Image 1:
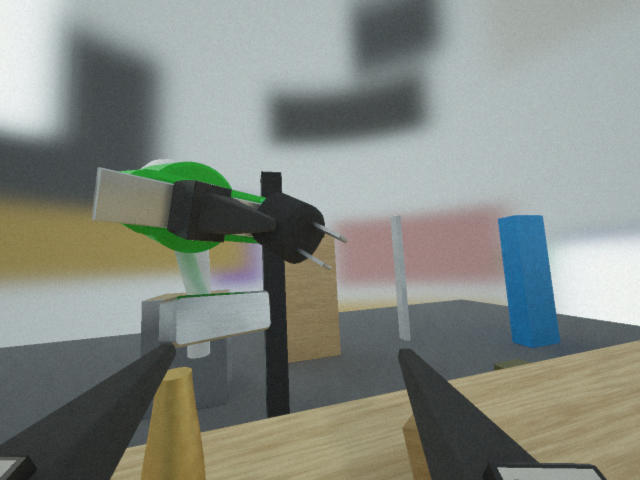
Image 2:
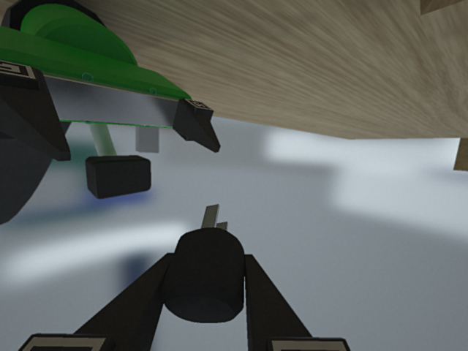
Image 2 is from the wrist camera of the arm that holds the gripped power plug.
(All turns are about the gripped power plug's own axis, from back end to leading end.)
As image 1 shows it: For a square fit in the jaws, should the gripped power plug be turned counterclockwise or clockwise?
Counterclockwise

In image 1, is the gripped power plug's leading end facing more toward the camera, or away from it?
Toward

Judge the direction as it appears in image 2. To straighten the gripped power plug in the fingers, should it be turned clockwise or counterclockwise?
Clockwise

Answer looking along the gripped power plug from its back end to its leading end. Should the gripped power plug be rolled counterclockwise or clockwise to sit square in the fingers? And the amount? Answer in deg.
Clockwise, 19°
